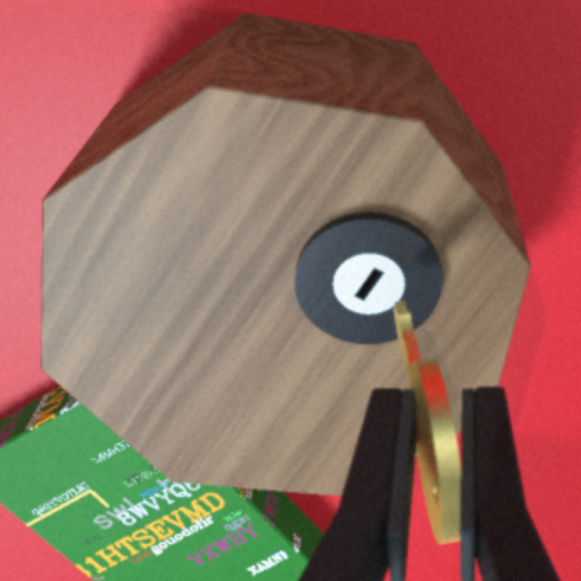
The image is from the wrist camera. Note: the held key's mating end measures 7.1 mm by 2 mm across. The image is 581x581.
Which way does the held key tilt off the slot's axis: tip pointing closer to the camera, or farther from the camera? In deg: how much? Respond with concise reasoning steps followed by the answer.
Tip at (399, 306)
30 mm back along its center line: (429, 426)
If it were straight, that would be at (402, 418)
The difference has a component of 9.7 px farther from the camera
At about 5.25 px/mm, that's 9.7 / 5.25 = 1.8 mm
Its tail end leans asin(1.8 / 30) = 3° that way, so its tip points closer to the camera
Answer: Closer, 3 degrees
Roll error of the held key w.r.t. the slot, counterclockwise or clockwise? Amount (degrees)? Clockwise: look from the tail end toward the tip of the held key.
Counterclockwise, 35 degrees
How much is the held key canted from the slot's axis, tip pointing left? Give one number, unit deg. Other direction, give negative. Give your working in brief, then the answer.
Tip at (399, 306)
30 mm back along its center line: (429, 426)
If it were straight, that would be at (402, 418)
The difference has a component of 27.8 px right
At about 6.71 px/mm, that's 27.8 / 6.71 = 4.1 mm
Its tail end leans asin(4.1 / 30) = 8° that way, so its tip points left
Answer: 8
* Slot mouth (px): (369, 284)
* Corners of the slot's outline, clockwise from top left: (374, 266), (385, 272), (364, 301), (353, 296)
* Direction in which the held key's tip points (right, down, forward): [-0.24, -0.49, 0.84]
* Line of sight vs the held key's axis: 38 degrees
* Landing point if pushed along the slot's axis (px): (398, 279)
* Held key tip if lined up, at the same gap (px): (368, 311)
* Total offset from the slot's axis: 5.6 mm
